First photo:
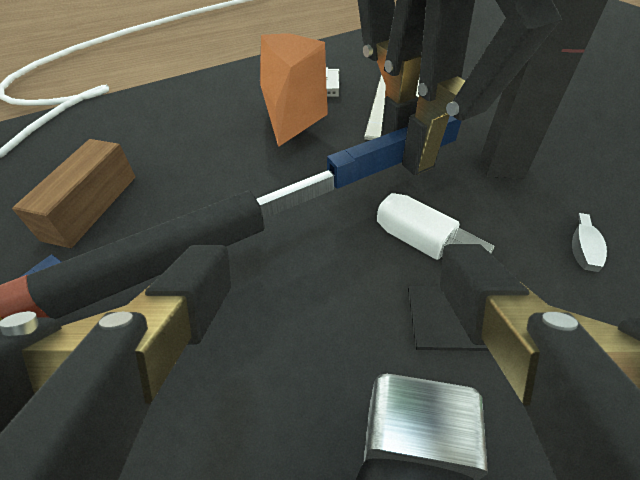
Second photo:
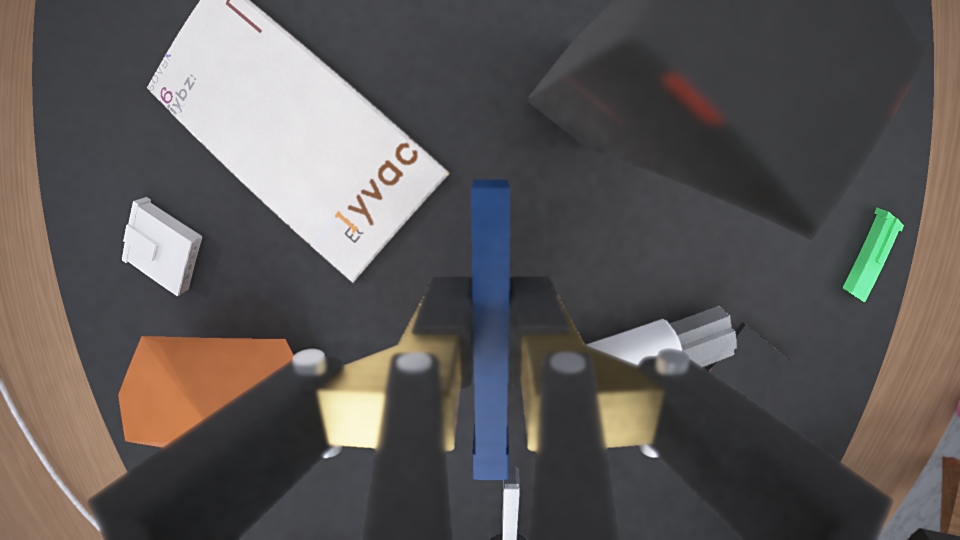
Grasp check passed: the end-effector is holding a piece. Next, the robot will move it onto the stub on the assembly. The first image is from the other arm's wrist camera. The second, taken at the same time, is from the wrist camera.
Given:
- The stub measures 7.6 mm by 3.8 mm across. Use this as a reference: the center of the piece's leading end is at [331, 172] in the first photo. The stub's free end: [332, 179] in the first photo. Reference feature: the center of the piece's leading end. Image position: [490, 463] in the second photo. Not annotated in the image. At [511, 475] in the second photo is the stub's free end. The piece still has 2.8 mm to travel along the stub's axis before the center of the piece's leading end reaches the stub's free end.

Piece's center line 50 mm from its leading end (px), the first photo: [426, 136]
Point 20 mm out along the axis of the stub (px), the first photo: [374, 162]
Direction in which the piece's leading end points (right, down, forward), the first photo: [-0.86, 0.39, -0.34]
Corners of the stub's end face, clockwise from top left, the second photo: [505, 466], [517, 466], [518, 485], [505, 485]
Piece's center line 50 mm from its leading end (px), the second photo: [490, 267]
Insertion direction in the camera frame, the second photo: [0.01, 0.95, 0.32]
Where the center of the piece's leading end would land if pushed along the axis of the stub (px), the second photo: [490, 472]
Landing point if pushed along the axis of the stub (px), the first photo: [326, 175]

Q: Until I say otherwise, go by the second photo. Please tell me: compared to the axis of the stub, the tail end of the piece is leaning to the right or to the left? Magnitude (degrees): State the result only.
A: 0 deg

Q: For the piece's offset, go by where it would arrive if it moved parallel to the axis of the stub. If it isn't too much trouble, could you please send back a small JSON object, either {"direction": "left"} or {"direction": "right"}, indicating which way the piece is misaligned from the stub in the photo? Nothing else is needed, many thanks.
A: {"direction": "left"}

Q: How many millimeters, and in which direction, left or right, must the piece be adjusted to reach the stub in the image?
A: 5.1 mm, right

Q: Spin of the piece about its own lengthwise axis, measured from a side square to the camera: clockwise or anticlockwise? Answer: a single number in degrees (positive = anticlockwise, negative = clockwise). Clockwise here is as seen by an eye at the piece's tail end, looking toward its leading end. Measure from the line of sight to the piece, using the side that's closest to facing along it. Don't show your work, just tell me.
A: 0

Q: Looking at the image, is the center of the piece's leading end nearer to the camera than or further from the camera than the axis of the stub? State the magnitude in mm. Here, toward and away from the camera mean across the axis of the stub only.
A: Further, 1.3 mm

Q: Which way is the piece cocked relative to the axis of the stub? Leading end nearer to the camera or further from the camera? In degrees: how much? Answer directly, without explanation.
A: Nearer, 1 deg

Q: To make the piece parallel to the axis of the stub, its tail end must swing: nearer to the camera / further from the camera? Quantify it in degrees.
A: Nearer, 1 deg

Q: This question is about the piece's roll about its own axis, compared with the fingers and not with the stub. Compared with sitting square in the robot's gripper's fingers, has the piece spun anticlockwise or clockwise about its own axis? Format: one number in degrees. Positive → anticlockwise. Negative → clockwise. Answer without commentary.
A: 0

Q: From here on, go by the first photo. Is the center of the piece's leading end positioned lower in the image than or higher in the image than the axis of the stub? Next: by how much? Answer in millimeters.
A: Higher, 2.6 mm

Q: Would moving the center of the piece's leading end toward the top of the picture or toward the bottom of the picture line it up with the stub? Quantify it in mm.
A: Down, 2.6 mm

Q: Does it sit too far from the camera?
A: Yes.
